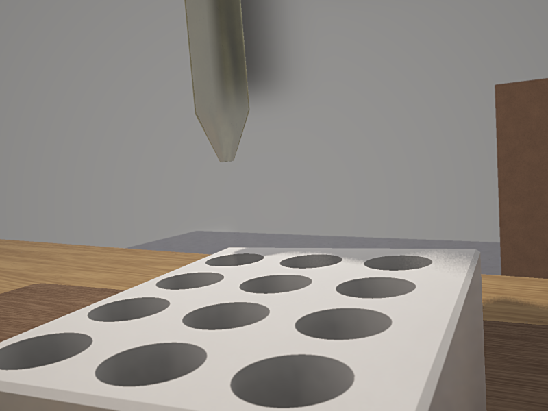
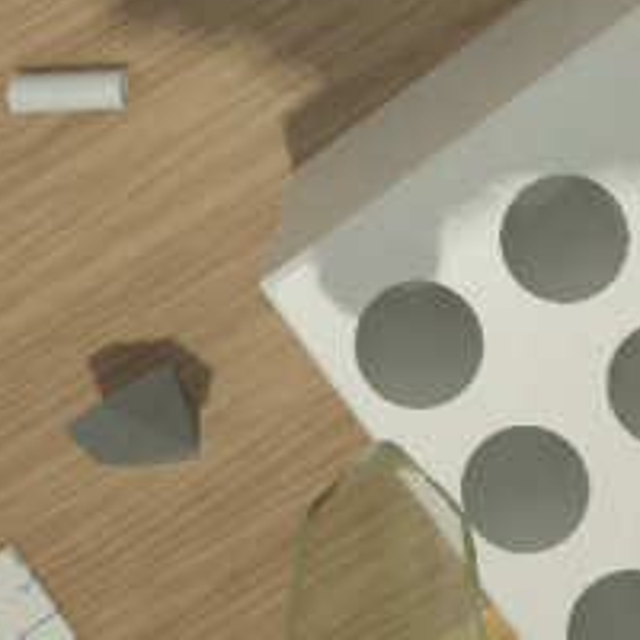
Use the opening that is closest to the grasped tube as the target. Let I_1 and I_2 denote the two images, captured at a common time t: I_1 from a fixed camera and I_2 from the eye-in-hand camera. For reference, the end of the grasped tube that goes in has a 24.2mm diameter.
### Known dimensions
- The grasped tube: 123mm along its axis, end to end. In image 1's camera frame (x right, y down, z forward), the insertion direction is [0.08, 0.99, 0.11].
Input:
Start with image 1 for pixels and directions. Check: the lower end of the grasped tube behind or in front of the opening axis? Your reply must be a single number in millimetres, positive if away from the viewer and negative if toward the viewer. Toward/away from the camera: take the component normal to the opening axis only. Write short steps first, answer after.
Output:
Image 1: leading end at (226, 161), opening at (234, 259)
Image 2: leading end at (385, 458), opening at (419, 345)
Let g be the gap along the axis, d the offset away from image 1's camera, and s the offset to the right in image 1
s ≈ 0.3 mm
In image 1 it looks 43.7 mm out along the axis: 0.98 g + 0.2 d = 43.7
In image 2 it looks -6.5 mm across the axis (right is positive): -0.88 d + 0.48 s = -6.5
Solving: g = 43.1 mm, d = 7.6 mm
Answer: 7.6
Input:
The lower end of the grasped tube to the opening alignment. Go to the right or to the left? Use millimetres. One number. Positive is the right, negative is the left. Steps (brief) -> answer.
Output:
Leading end at (226, 161), opening at (234, 259)
Gap along the axis ≈ 43.1 mm
Pushed straight in, it lands at (235, 256)
Its miss has a component of 0.7 px to the right
Scale that way ≈ 2.25 px/mm
Offset = 0.7 / 2.25 = 0.3 mm
Answer: -0.3
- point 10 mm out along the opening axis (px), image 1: (232, 237)
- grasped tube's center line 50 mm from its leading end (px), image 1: (216, 46)
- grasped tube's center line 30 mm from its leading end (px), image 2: (385, 604)
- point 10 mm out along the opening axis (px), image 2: (420, 370)
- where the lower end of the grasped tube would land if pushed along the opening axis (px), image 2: (384, 327)
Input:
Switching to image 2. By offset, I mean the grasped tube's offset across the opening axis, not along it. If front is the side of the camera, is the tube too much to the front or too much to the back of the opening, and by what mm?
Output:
Too much to the front, 3.7 mm.
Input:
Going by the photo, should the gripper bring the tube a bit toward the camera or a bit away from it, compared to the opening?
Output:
A bit away from the camera, 3.7 mm.
